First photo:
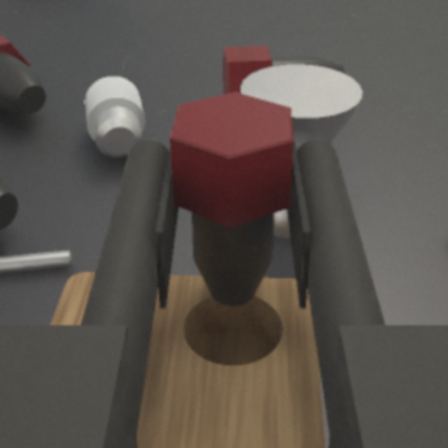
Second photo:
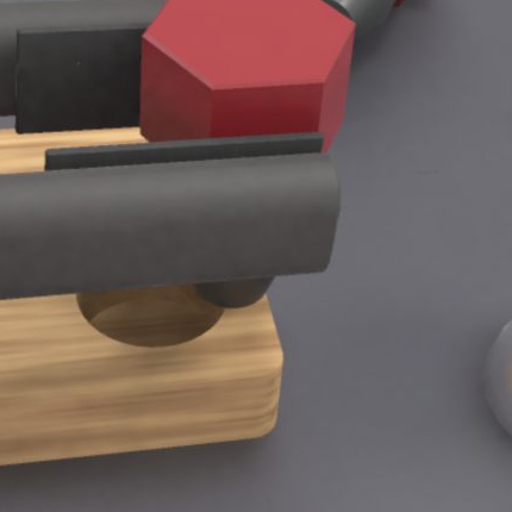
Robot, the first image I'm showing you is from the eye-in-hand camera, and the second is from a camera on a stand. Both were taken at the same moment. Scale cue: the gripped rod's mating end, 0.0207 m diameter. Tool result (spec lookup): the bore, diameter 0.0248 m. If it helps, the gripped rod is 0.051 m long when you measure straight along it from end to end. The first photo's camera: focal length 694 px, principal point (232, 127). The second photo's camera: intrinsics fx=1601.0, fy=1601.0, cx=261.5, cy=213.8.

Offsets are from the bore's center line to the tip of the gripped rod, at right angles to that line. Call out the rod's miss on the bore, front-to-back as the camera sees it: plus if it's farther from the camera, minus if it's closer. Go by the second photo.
+3.3 mm
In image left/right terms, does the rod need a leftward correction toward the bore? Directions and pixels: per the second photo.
Yes
